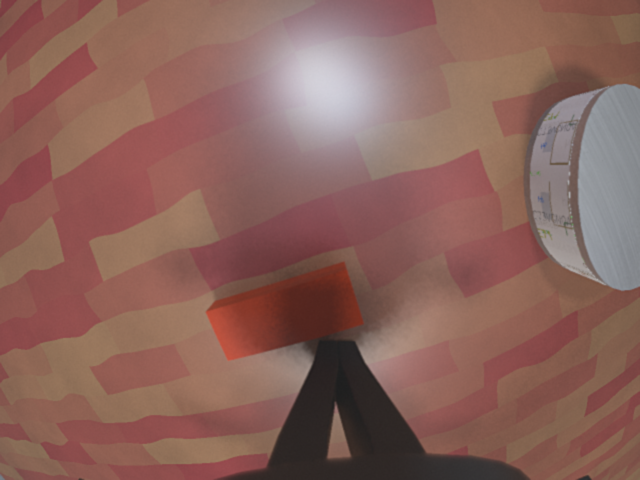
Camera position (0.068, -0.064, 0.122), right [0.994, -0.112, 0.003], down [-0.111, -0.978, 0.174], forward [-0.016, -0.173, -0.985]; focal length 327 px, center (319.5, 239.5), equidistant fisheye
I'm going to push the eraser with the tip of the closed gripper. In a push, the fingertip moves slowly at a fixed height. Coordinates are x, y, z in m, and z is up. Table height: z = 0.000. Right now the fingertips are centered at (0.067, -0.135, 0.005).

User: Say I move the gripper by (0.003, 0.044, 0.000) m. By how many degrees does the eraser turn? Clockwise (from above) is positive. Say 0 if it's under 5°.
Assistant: -51

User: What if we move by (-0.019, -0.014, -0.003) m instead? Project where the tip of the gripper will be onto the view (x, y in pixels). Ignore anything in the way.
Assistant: (296, 389)
